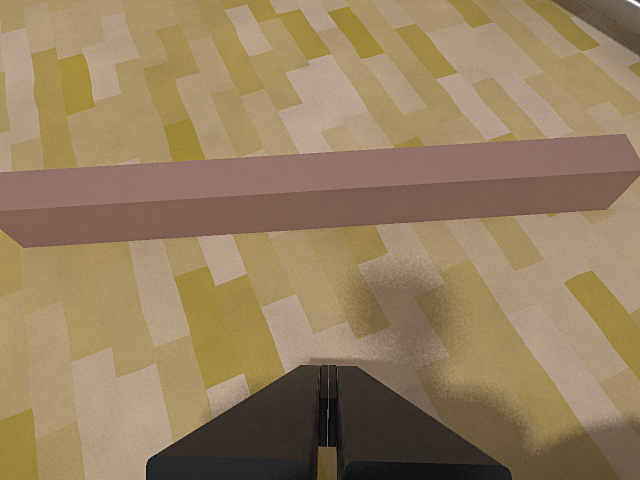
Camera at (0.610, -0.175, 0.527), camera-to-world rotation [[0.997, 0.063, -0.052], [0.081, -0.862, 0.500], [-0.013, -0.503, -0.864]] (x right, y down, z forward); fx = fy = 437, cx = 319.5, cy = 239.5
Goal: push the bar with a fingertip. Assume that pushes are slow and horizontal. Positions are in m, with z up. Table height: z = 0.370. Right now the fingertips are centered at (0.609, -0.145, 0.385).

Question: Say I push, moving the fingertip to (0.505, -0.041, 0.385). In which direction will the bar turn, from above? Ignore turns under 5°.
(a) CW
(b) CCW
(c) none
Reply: a
